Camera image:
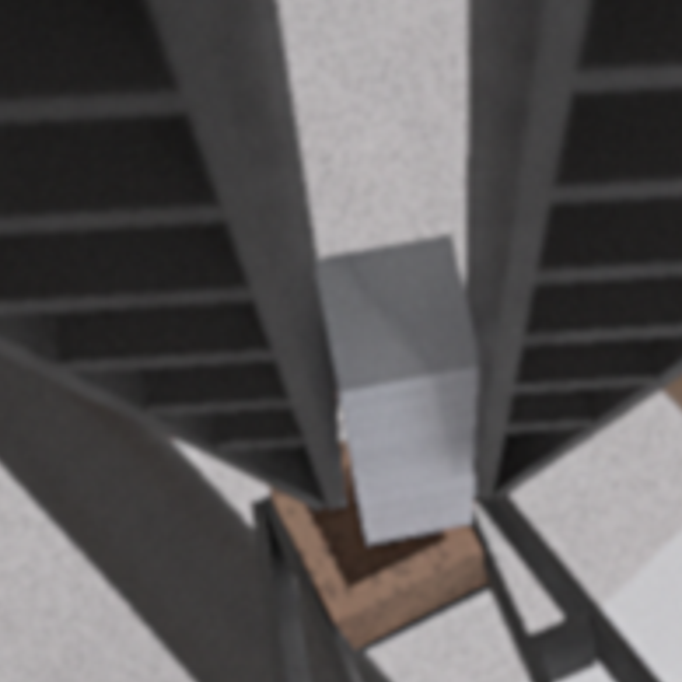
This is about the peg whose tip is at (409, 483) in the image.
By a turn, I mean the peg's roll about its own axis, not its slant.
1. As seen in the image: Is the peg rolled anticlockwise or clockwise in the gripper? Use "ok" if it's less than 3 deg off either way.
Anticlockwise
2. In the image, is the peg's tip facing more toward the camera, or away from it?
Away
